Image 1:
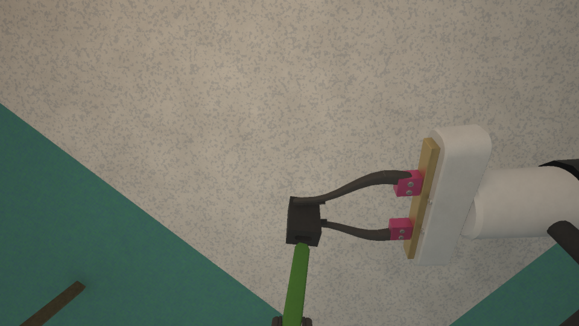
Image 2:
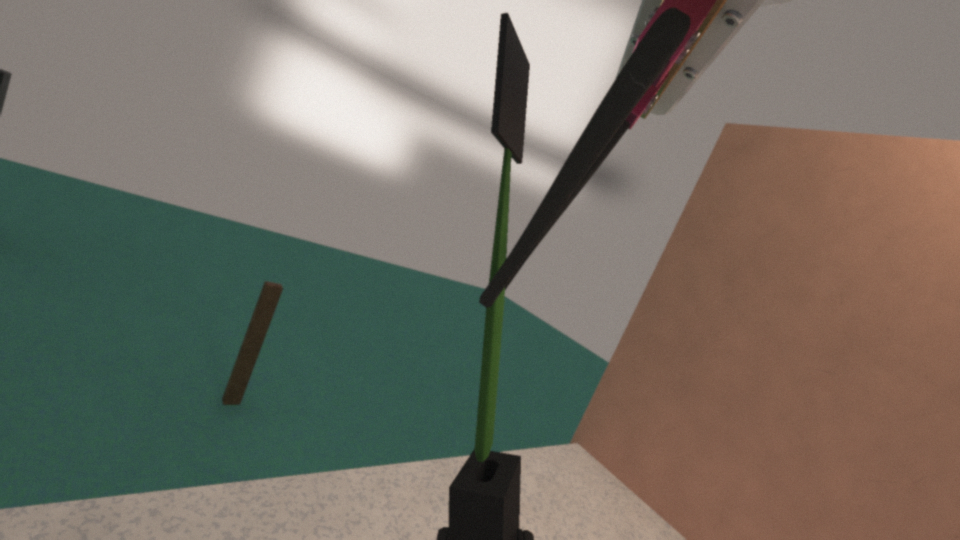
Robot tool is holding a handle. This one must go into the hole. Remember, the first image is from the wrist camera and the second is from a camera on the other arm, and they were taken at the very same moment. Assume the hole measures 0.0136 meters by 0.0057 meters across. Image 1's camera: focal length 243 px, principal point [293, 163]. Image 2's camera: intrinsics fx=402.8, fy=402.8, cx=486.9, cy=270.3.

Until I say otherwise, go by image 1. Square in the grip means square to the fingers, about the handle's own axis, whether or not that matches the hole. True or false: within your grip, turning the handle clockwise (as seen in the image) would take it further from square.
True

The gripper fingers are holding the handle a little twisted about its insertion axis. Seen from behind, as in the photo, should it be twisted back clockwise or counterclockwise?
Counterclockwise

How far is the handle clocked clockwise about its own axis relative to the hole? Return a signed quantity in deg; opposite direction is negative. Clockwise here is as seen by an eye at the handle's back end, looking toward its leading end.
3

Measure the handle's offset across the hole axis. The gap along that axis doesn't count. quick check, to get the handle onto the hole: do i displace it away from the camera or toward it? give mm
toward the camera, 1.7 mm

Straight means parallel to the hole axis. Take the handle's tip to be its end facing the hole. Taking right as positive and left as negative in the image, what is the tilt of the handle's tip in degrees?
7°

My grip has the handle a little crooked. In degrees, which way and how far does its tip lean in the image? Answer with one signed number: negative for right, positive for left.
-7°

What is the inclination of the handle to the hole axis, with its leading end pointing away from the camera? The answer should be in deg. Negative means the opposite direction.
3

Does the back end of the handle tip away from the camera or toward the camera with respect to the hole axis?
Toward

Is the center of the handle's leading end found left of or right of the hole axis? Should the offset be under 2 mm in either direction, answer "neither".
neither
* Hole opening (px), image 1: [303, 238]
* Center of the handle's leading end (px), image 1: [303, 244]
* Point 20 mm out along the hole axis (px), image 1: [303, 261]
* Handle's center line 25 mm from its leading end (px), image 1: [298, 274]
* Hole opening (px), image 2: [487, 470]
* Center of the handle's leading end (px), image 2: [482, 458]
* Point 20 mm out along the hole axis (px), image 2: [488, 412]
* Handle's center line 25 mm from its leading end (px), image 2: [489, 383]
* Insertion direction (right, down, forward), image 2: [-0.02, 1.00, 0.07]
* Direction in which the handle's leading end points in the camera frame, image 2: [-0.08, 1.00, -0.05]
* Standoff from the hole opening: 4.0 mm
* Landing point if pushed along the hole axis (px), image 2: [482, 469]
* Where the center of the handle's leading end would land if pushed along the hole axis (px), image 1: [302, 239]

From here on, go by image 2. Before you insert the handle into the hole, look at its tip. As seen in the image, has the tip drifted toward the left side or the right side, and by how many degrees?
The left side, 4 degrees

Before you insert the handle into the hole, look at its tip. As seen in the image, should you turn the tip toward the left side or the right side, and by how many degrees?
The right side, 4 degrees
